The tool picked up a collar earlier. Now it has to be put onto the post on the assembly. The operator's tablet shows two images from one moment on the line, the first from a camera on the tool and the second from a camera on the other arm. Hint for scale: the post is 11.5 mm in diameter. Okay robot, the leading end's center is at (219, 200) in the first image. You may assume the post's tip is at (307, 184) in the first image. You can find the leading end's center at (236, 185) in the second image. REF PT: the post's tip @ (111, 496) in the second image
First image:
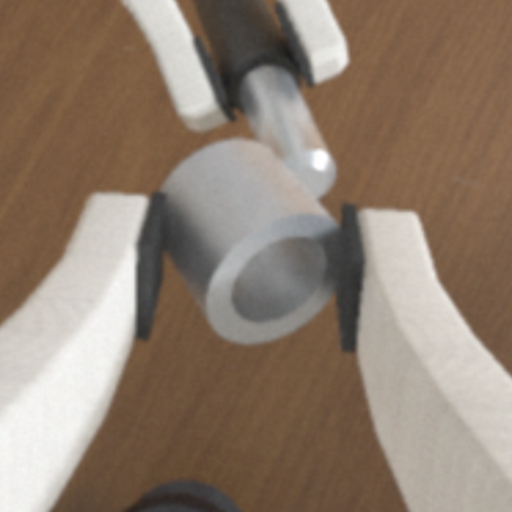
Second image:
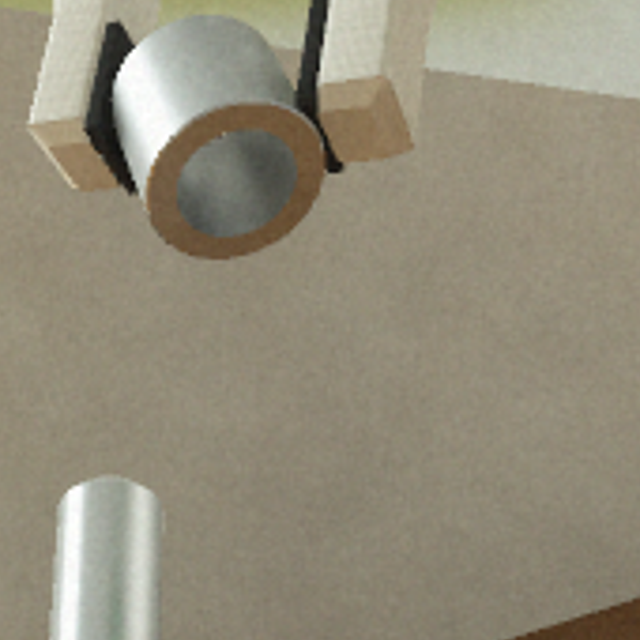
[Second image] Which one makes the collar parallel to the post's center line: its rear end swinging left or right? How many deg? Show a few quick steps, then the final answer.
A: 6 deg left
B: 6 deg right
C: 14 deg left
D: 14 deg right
Leading end at (236, 185)
10 mm back along its center line: (213, 133)
If it were straight, that would be at (234, 125)
The difference has a component of 21.4 px left
At about 8.95 px/mm, that's 21.4 / 8.95 = 2.4 mm
Its rear end leans asin(2.4 / 10) = 14° that way, so its leading end points right
Answer: D
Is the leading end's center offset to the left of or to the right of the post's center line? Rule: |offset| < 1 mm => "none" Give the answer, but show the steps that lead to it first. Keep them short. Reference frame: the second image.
Leading end at (236, 185), post at (111, 496)
Gap along the axis ≈ 24.5 mm
Pushed straight on, it lands at (243, 353)
Its miss has a component of 130.5 px right
Scale that way ≈ 9.65 px/mm
Offset = 130.5 / 9.65 = 13.5 mm
Answer: Right
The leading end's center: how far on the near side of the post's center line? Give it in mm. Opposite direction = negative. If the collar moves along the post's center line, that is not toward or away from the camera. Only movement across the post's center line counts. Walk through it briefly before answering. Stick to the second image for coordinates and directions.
The second image: leading end at (236, 185), post at (111, 496)
The first image: leading end at (219, 200), post at (307, 184)
Let g be the gap along the axis, d the offset away from the second image's camera, and s the offset to the right in the second image
s ≈ 13.5 mm
In the second image it looks 33.9 mm out along the axis: 0.8 g - 0.6 d + 0.03 s = 33.9
In the first image it looks -2.8 mm out along the axis: 0.64 g + 0.77 d - 0.05 s = -2.8
Solving: g = 24.5 mm, d = -23.1 mm
Answer: 23.1
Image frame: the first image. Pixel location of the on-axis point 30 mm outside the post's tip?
(359, 303)
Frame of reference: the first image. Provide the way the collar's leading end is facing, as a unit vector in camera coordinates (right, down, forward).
[-0.46, -0.46, 0.76]
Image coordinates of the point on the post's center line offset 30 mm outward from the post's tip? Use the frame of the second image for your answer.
(118, 303)
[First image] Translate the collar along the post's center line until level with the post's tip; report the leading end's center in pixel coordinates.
(192, 108)
